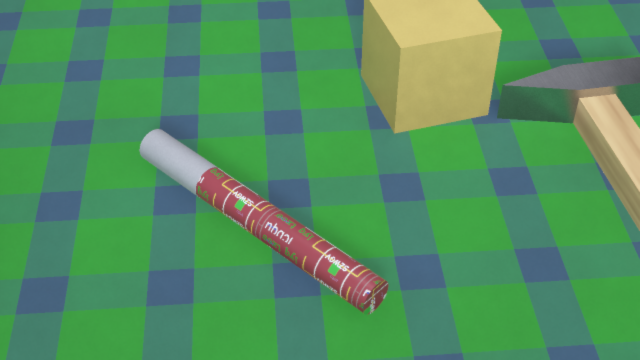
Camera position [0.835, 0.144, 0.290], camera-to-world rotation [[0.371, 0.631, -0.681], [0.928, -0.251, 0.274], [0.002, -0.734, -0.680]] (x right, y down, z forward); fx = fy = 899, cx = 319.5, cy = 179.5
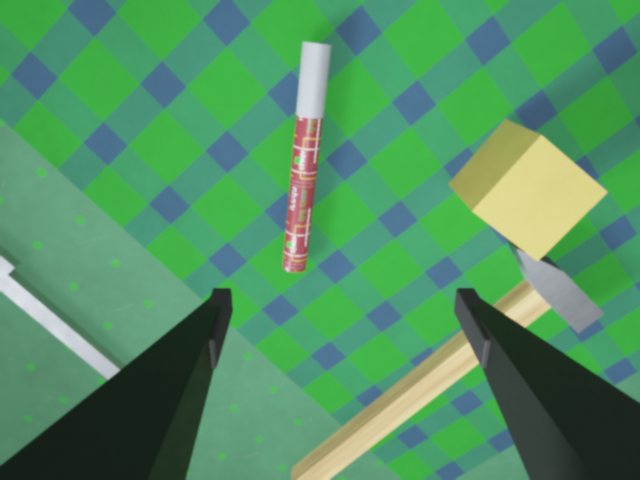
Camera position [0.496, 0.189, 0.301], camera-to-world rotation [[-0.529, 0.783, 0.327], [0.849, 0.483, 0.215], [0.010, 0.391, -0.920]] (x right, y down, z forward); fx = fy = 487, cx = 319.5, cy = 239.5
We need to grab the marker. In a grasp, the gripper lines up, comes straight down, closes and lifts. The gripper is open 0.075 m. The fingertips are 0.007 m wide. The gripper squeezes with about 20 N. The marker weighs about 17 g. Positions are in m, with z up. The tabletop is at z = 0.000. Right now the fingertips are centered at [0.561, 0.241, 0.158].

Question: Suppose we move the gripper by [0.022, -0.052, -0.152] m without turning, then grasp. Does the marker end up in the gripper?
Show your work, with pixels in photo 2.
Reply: Open fingertips: [179, 162] and [301, 163]
Their height above the table: 0.006 m
Way in: a finger hits the marker at [305, 160].
Answer: No.

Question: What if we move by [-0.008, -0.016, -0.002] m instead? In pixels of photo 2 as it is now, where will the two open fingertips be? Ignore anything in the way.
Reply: [201, 256] and [429, 256]

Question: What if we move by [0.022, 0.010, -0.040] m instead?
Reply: [243, 301] and [417, 301]
